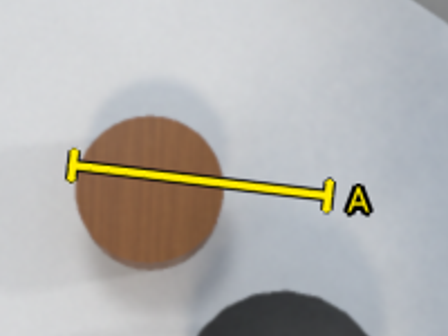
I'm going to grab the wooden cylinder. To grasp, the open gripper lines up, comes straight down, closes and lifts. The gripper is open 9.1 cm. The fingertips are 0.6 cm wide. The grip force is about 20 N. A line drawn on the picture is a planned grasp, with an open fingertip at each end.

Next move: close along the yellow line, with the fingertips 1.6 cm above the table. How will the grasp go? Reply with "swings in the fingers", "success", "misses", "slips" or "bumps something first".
success
